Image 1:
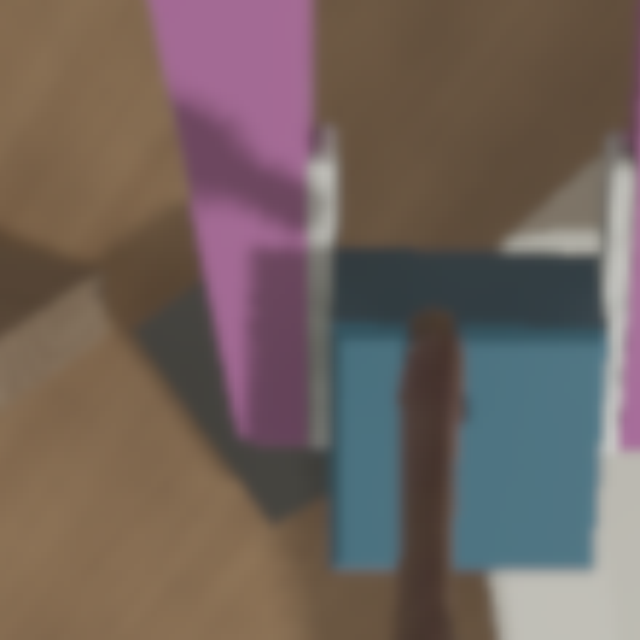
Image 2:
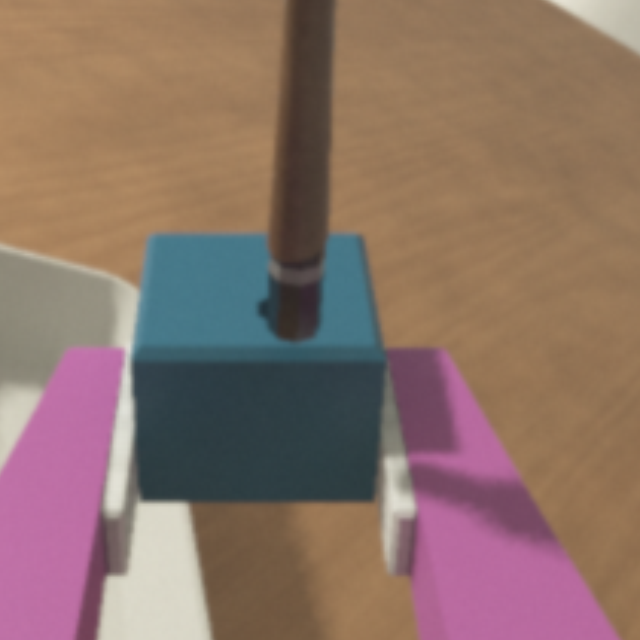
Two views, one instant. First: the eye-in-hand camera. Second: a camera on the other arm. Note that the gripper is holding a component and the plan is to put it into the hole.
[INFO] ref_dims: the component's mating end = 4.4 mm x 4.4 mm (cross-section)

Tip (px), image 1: (433, 333)
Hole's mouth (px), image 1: (438, 409)
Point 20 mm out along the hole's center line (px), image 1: (439, 522)
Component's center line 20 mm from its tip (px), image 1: (429, 437)
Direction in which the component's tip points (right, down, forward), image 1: [0.02, -0.48, 0.88]
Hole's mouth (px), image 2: (283, 309)
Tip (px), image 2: (293, 328)
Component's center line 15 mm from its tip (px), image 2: (301, 177)
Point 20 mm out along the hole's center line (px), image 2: (287, 116)
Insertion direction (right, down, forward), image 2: [0.00, 0.84, 0.54]
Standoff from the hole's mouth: 3.4 mm
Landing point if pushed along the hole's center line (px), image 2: (292, 359)
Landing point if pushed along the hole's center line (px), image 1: (433, 316)
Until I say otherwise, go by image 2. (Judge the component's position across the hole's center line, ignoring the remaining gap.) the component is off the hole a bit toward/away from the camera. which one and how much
toward, 8.3 mm
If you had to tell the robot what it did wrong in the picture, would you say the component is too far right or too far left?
I'd say it's too far right.
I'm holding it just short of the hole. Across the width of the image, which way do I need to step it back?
To the left.
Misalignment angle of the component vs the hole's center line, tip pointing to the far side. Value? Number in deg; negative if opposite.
1
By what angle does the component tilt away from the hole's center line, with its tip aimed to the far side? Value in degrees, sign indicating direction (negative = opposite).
1
